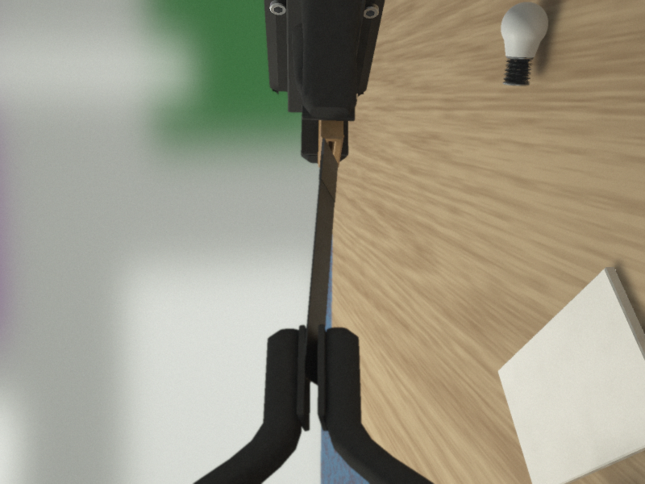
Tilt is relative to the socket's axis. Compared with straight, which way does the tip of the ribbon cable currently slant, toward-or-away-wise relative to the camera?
Away from the camera

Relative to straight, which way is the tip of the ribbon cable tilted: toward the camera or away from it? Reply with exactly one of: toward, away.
away

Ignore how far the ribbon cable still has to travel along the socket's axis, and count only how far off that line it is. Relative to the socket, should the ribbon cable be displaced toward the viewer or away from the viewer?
Away from the viewer

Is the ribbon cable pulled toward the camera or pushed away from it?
pulled

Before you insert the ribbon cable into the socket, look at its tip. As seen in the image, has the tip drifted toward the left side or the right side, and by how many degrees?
The right side, 4 degrees

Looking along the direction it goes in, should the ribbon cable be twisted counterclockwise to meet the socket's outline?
No.

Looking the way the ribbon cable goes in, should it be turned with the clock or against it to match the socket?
With it

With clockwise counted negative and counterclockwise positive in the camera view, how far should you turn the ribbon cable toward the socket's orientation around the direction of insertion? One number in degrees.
-19°

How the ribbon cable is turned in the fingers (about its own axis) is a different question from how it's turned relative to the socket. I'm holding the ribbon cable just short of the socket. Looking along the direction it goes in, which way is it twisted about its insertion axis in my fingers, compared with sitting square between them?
Counterclockwise

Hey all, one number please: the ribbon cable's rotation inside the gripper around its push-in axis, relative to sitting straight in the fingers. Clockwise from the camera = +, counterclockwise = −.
-12°

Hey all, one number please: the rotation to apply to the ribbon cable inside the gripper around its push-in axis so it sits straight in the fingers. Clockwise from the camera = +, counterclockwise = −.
12°
